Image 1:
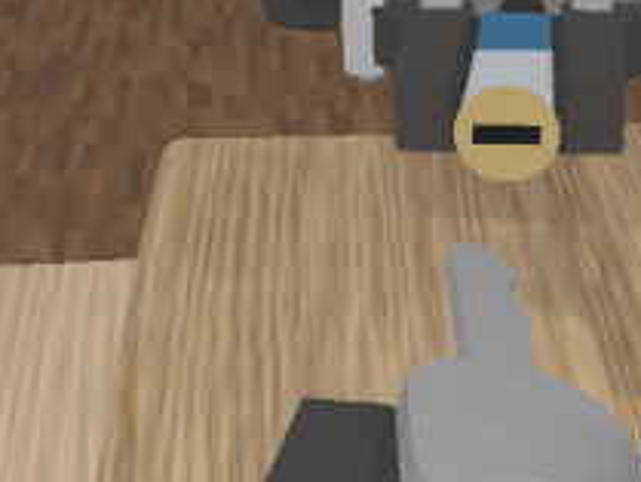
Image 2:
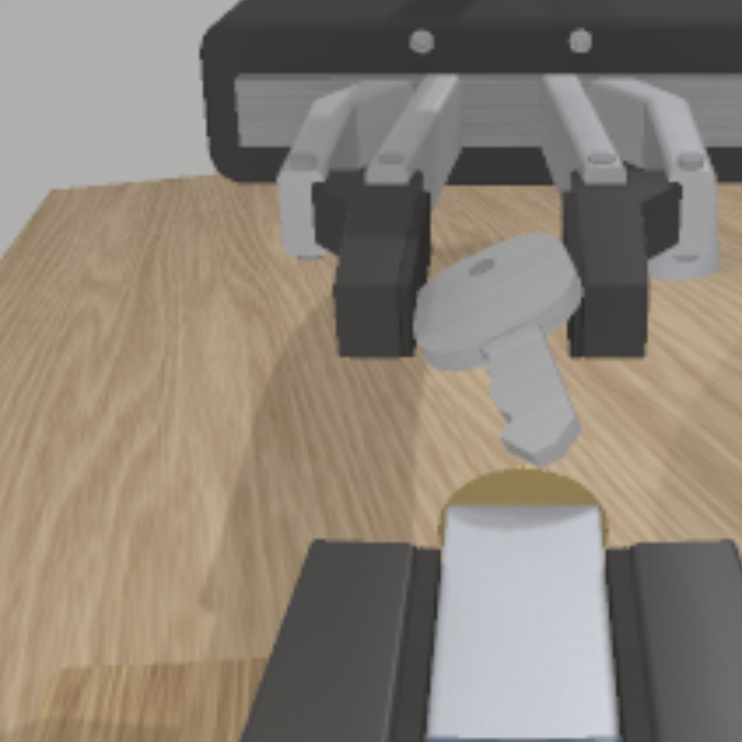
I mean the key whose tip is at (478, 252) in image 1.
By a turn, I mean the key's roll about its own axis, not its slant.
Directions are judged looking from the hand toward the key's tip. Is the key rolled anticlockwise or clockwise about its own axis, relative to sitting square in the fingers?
clockwise
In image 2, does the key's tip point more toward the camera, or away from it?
toward
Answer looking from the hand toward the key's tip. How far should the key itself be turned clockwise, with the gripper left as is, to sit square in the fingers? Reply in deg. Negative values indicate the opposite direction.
-24
